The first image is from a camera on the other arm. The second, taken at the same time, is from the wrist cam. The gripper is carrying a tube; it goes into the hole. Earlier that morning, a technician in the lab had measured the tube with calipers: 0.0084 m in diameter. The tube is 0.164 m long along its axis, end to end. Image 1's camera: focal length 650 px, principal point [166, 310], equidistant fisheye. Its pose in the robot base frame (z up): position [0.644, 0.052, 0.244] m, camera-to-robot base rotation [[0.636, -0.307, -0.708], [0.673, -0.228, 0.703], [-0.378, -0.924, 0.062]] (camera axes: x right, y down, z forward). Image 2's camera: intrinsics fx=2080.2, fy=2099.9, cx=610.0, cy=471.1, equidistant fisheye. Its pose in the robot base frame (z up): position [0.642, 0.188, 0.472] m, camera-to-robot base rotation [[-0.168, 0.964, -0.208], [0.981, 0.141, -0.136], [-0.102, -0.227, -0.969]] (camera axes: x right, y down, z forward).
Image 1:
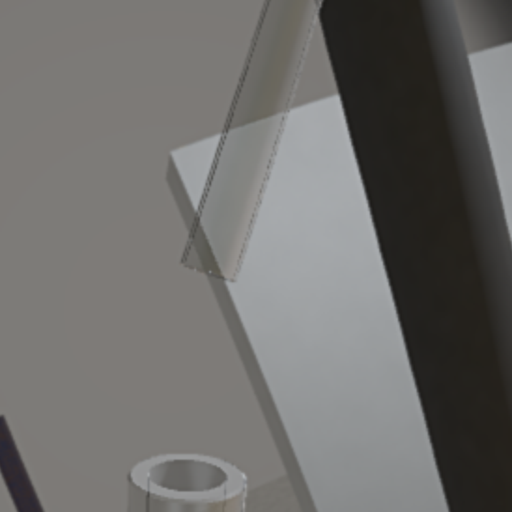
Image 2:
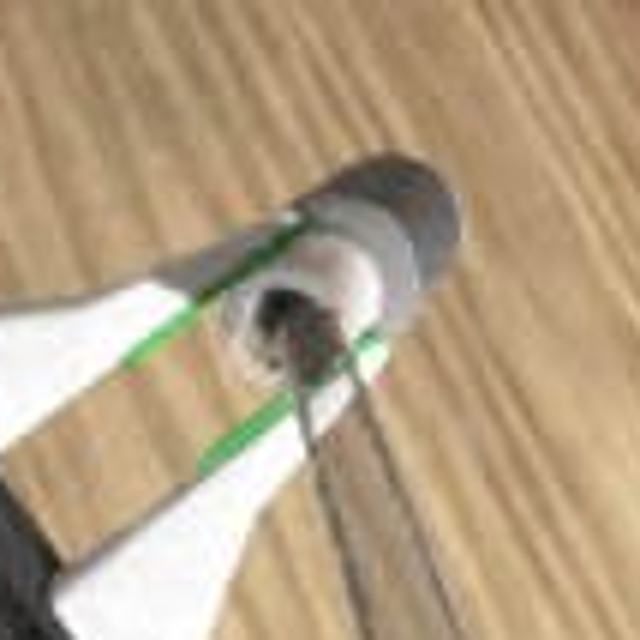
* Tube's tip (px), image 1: [208, 273]
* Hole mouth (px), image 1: [187, 474]
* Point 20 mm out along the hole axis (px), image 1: [194, 331]
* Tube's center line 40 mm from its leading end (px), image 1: [286, 23]
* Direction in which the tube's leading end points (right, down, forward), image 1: [-0.31, 0.95, 0.02]
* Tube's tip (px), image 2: [310, 339]
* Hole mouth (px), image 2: [281, 329]
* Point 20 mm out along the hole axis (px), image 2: [249, 360]
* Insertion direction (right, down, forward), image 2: [0.04, -0.25, 0.97]
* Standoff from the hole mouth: 26.5 mm
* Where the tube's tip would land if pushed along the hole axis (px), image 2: [347, 300]
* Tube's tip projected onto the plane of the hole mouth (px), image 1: [199, 450]

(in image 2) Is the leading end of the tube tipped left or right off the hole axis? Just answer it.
Left

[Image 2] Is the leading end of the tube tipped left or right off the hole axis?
Left

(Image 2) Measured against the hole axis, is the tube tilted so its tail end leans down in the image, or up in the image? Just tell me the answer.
Down

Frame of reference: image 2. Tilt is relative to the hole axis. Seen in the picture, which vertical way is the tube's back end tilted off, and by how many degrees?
Down, 8°

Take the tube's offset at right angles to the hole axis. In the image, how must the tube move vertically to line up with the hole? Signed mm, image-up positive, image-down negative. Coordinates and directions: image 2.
-3.8 mm

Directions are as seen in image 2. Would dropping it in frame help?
Yes
